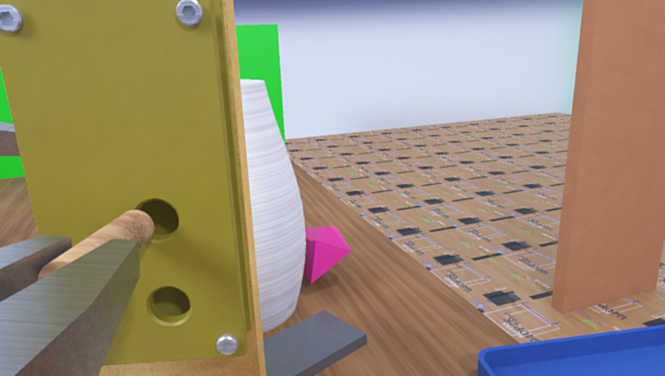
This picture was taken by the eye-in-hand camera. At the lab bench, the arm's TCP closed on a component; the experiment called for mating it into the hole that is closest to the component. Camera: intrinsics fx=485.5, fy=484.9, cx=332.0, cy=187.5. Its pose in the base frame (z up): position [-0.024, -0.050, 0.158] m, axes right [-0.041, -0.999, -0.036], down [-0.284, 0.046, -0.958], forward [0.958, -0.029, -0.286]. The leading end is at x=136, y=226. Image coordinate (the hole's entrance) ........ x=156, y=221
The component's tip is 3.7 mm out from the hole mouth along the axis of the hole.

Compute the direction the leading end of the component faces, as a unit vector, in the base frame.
[1.00, -0.07, -0.05]

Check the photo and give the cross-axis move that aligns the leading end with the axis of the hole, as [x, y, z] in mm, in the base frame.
[0.1, -4.6, 0.1]

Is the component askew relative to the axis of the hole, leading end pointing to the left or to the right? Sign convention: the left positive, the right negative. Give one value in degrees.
-5

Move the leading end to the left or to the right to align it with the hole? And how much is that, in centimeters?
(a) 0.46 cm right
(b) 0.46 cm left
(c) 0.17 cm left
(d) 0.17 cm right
a

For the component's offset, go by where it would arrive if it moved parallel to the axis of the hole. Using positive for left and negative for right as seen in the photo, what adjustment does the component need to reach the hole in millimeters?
-4.6 mm

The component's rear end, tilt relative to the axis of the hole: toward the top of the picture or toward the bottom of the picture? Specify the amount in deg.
Up, 2 degrees
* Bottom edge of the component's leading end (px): x=138, y=243
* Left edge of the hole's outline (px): x=135, y=221
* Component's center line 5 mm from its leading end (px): x=128, y=232
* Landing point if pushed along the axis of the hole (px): x=140, y=222
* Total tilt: 6 degrees
